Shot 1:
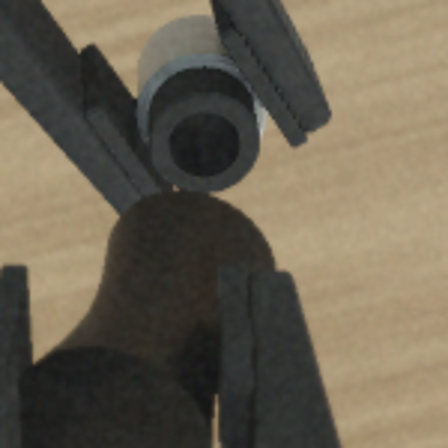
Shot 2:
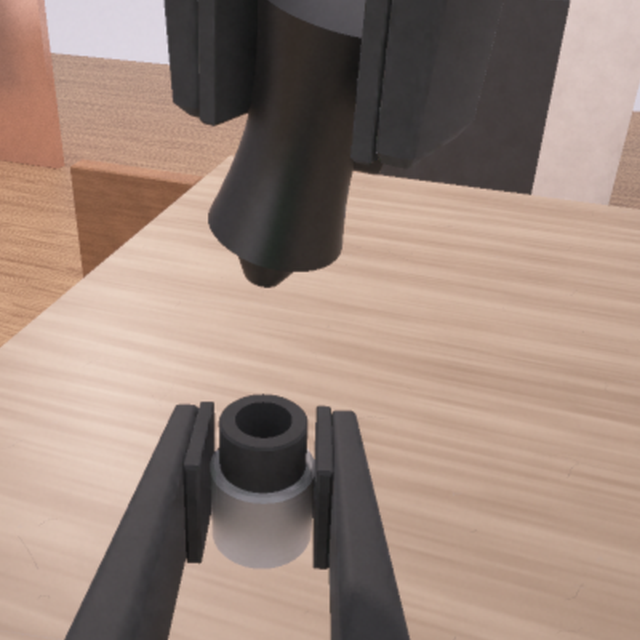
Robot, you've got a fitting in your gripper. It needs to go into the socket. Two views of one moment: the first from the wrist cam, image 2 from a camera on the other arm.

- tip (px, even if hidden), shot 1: (207,234)
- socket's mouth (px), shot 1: (204,145)
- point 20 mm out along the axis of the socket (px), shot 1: (211,223)
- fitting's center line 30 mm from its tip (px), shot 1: (129,396)
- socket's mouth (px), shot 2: (263,419)
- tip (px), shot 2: (262,275)
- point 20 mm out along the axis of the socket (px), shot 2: (265,306)
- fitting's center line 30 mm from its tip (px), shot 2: (323,62)
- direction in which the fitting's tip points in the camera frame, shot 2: [-0.23, 0.75, 0.61]
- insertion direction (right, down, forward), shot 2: [-0.02, 0.87, 0.50]
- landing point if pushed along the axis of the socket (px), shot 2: (260,427)
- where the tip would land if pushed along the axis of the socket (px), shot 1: (198,130)
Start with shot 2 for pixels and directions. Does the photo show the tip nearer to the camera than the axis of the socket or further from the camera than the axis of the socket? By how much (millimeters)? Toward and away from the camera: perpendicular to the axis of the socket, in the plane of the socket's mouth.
nearer, 2 mm
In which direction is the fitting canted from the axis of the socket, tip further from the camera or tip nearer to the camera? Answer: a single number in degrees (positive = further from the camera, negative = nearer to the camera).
9
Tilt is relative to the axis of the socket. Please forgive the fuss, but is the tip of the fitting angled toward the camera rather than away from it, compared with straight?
No
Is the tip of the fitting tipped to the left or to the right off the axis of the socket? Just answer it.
left
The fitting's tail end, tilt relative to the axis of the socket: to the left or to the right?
right
